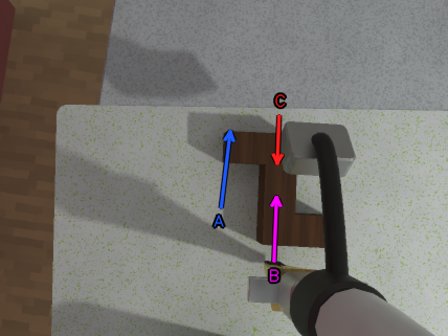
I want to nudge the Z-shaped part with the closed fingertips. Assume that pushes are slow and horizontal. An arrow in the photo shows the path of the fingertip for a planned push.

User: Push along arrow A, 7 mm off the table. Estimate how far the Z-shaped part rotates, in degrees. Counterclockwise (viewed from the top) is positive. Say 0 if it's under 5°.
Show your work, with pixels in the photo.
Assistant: The push goes from (221, 207) to (230, 131).
In the photo, it goes mostly up.
The center of mass is at (276, 188).
The push's line passes left of the center of mass.
Pushing up, left of the center of mass, turns it clockwise.
Answer: -20
